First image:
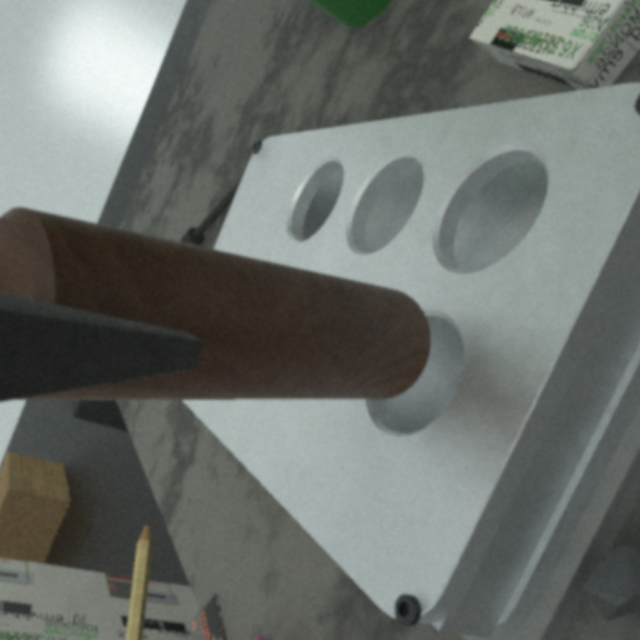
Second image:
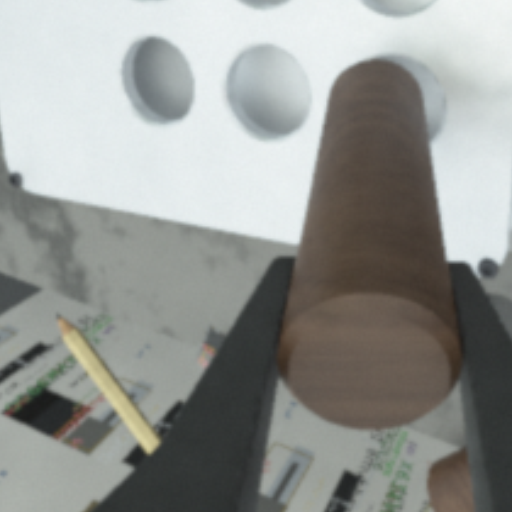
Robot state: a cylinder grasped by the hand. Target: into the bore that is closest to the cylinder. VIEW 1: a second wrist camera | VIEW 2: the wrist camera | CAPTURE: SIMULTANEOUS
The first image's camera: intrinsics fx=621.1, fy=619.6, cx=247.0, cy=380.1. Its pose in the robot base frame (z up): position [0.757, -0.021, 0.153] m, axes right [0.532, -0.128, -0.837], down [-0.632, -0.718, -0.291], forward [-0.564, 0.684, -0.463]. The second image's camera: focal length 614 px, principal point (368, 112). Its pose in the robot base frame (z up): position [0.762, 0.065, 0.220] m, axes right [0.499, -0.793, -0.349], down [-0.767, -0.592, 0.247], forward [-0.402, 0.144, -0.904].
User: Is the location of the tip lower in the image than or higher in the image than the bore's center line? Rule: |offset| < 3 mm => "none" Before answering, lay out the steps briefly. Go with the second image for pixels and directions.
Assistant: Tip at (375, 101), bore at (392, 107)
Gap along the axis ≈ 9.9 mm
Pushed straight in, it lands at (386, 94)
Its miss has a component of 12.6 px toward the top of the picture
Scale that way ≈ 3.06 px/mm
Offset = 12.6 / 3.06 = 4.1 mm
So: higher
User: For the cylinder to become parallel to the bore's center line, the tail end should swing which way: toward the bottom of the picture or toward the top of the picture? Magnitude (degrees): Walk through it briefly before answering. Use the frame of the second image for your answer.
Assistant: Tip at (375, 101)
50 mm back along its center line: (373, 191)
If it were straight, that would be at (301, 151)
The difference has a component of 36.5 px toward the bottom of the picture
At about 4.11 px/mm, that's 36.5 / 4.11 = 8.9 mm
Its tail end leans asin(8.9 / 50) = 10° that way, so its tip points toward the top of the picture
So: up, 10°
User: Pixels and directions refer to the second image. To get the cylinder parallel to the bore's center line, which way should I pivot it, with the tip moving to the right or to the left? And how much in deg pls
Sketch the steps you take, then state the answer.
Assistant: Tip at (375, 101)
50 mm back along its center line: (373, 191)
If it were straight, that would be at (301, 151)
The difference has a component of 66.0 px to the right
At about 4.07 px/mm, that's 66.0 / 4.07 = 16.2 mm
Its tail end leans asin(16.2 / 50) = 19° that way, so its tip points to the left
So: right, 19°
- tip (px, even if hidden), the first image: (384, 344)
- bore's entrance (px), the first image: (410, 372)
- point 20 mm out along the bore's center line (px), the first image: (353, 348)
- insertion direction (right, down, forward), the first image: [0.84, 0.29, 0.46]
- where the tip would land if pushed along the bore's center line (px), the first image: (412, 356)
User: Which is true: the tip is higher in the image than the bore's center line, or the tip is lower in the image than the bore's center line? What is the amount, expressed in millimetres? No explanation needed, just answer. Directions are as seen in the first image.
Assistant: higher, 4.1 mm
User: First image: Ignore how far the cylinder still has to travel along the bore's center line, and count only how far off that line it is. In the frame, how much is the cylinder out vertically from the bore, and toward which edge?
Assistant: 4.1 mm, toward the top edge
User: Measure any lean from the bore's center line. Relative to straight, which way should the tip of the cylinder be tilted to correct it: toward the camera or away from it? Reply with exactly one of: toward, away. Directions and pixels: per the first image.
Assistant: toward
